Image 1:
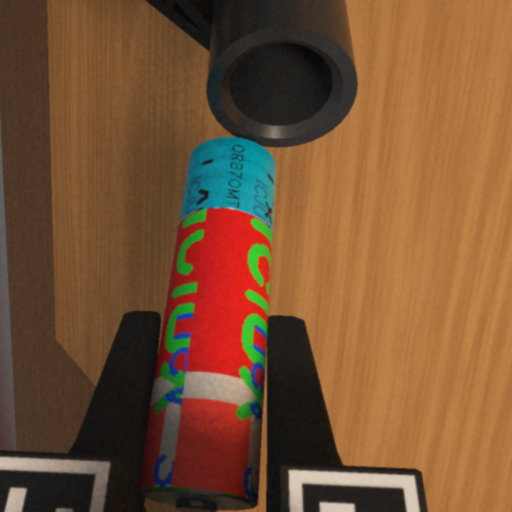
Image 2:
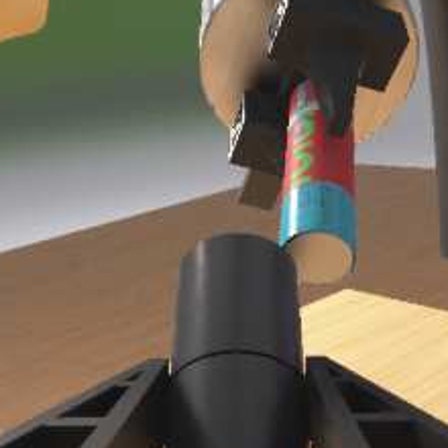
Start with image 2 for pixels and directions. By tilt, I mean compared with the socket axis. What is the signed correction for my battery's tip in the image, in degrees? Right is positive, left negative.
5°
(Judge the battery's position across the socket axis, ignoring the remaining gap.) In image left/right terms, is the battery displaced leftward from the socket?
No
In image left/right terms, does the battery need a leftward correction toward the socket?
Yes
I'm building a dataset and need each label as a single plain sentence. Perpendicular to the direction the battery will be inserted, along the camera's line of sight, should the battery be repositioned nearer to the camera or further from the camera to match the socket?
It should be repositioned further from the camera.
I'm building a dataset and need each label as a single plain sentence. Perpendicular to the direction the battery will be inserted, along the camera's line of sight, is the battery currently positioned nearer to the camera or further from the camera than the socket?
It is positioned nearer to the camera.
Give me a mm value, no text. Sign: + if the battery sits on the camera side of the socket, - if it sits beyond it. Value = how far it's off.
2
